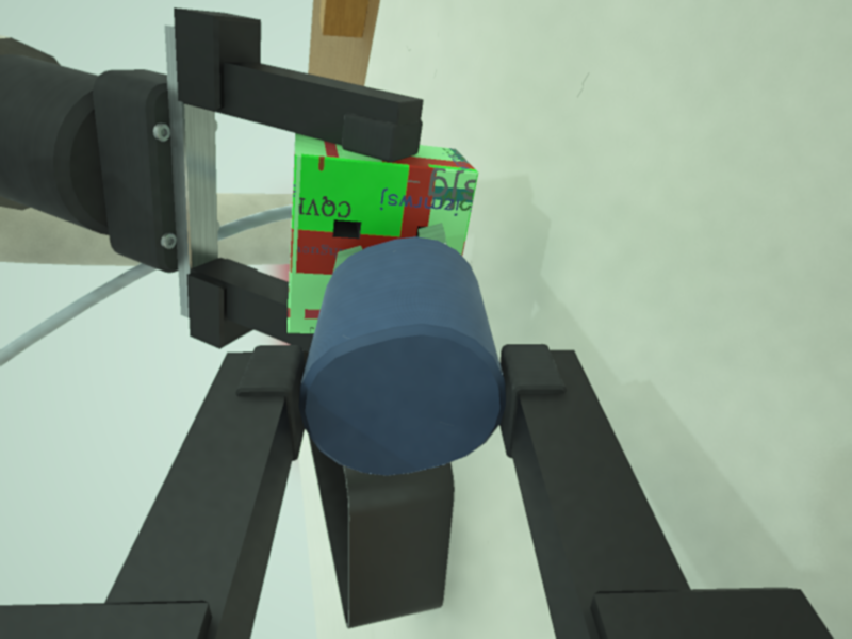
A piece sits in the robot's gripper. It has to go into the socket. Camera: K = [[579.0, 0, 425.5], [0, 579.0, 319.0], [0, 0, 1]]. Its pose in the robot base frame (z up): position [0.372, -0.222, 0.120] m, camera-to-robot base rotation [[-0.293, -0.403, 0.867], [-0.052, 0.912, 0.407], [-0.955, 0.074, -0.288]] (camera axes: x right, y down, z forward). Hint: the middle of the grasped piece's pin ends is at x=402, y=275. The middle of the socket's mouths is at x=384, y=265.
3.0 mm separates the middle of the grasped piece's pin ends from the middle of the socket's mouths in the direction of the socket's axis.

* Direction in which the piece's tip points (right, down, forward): [-0.04, -0.49, 0.87]
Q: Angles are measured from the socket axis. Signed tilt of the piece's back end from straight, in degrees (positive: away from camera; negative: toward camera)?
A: -3°
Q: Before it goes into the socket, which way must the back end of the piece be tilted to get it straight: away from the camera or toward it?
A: The back end must be tilted 3° away from the camera.
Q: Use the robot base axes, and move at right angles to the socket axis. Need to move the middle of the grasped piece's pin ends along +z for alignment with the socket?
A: Yes
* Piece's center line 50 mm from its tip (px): x=403, y=383
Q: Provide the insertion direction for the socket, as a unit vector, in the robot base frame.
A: [0.99, -0.09, -0.10]
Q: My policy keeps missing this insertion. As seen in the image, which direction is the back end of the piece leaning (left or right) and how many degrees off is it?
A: Left, 8 degrees
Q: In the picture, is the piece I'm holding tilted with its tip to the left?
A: No
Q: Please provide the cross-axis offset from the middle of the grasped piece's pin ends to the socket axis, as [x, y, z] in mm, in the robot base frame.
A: [0.3, -1.6, 4.5]
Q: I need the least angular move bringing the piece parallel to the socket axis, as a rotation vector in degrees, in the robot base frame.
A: [-1, -9, 0]
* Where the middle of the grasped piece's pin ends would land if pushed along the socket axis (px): x=400, y=270
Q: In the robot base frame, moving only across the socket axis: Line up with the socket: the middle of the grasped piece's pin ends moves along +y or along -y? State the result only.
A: -y
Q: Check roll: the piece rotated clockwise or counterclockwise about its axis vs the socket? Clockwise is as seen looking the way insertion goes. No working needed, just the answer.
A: Counterclockwise
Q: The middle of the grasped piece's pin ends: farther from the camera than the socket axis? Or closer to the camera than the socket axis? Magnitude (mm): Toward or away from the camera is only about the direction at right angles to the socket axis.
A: Farther, 3 mm
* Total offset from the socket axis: 5 mm
